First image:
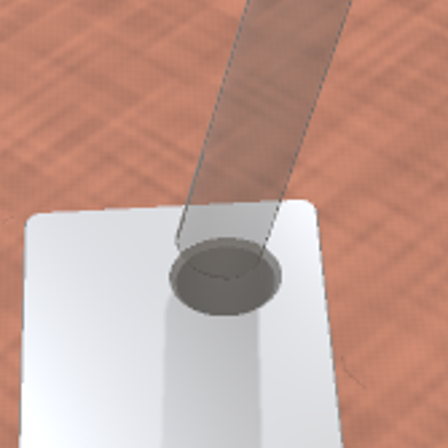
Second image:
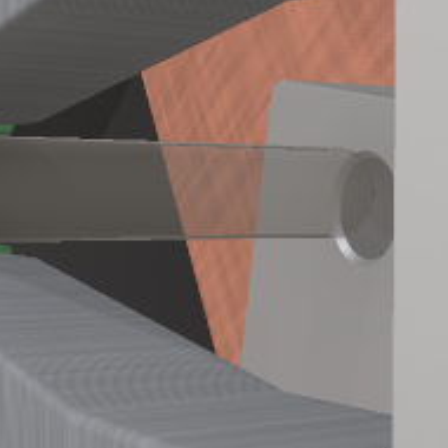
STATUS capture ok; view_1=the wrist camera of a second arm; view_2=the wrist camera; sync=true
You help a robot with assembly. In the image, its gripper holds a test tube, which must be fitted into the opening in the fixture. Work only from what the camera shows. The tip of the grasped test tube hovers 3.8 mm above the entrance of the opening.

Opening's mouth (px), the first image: (225, 276)
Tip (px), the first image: (217, 251)
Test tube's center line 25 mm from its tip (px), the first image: (254, 138)
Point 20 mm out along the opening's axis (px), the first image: (224, 188)
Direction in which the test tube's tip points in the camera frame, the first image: [-0.20, 0.60, 0.77]
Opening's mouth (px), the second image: (363, 208)
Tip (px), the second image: (340, 192)
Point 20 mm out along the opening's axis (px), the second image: (257, 204)
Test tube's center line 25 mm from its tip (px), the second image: (230, 191)
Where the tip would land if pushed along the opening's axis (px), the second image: (360, 193)
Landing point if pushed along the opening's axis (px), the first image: (217, 267)
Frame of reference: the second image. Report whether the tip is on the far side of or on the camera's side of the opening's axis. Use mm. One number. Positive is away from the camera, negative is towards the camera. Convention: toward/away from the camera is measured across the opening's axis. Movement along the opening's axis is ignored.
1
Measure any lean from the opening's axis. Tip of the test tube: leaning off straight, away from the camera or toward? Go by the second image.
Away
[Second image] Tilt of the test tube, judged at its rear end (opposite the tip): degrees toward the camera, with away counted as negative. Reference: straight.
15°
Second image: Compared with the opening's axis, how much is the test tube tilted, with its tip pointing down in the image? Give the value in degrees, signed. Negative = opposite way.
-1
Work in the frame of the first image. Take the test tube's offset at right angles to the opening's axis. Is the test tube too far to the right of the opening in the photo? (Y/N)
N
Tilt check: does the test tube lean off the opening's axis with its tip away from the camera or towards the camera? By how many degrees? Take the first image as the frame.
2° towards
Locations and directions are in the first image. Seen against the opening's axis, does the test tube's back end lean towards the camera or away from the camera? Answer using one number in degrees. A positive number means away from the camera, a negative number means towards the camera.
2
